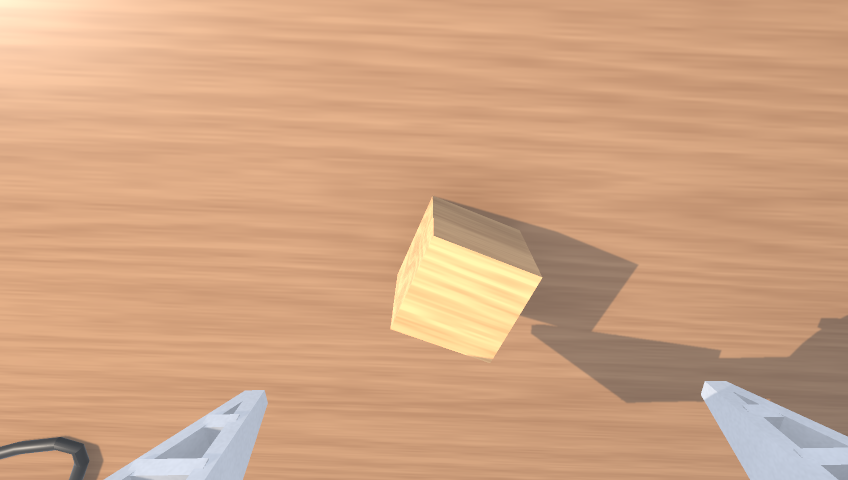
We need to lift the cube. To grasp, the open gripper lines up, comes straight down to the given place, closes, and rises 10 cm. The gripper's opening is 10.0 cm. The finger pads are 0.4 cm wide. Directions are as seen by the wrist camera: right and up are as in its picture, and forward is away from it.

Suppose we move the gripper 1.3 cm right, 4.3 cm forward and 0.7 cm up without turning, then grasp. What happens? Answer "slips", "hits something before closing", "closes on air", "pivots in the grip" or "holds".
slips

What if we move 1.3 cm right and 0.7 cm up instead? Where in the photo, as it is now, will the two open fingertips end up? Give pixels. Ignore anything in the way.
(320, 364) and (758, 355)

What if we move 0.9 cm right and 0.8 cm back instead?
(293, 410) and (771, 401)

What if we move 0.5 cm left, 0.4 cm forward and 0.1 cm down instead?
(252, 393) and (671, 385)

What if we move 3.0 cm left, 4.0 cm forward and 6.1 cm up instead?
(219, 163) and (527, 152)

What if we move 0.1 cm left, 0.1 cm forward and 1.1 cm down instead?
(264, 443) and (697, 435)

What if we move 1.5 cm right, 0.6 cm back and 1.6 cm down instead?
(325, 479) and (793, 472)

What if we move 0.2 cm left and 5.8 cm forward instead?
(317, 339) and (593, 333)

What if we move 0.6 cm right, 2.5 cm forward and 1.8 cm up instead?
(318, 301) and (668, 293)
